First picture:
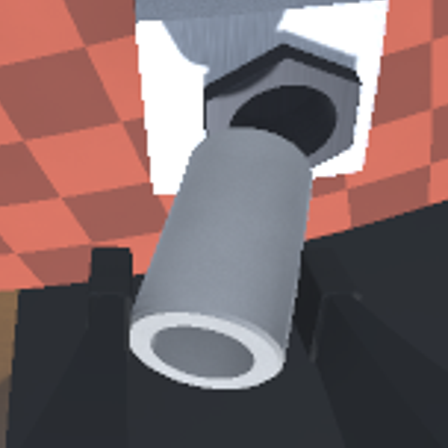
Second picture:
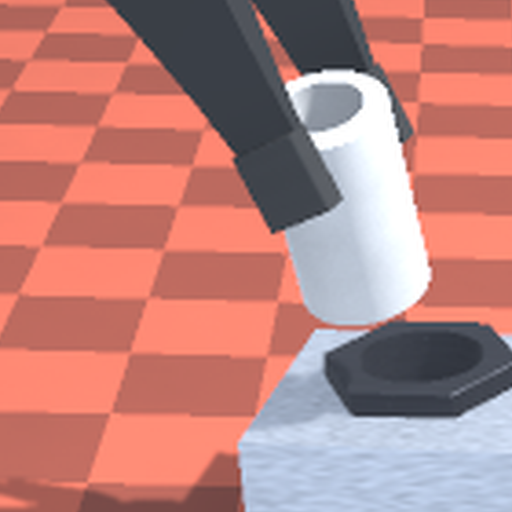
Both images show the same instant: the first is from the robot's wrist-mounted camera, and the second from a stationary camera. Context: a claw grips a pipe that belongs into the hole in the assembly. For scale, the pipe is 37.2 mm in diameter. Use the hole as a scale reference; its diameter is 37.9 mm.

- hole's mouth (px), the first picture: (283, 127)
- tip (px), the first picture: (249, 175)
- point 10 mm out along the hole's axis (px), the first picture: (288, 147)
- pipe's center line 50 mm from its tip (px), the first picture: (213, 313)
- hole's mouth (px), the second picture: (421, 356)
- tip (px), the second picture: (366, 283)
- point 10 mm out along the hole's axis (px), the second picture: (418, 325)
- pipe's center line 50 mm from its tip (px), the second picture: (329, 143)
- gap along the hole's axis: 29.6 mm
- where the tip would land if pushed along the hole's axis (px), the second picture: (373, 377)
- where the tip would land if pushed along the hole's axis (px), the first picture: (236, 110)
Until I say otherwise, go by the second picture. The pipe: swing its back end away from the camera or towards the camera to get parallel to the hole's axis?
away
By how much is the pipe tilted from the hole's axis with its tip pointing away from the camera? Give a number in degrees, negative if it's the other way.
16
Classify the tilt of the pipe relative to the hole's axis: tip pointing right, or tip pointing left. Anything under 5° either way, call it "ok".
right
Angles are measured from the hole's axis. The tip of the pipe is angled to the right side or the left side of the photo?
It is angled to the right side.
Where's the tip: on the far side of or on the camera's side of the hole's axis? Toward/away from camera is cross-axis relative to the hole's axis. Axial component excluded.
camera's side
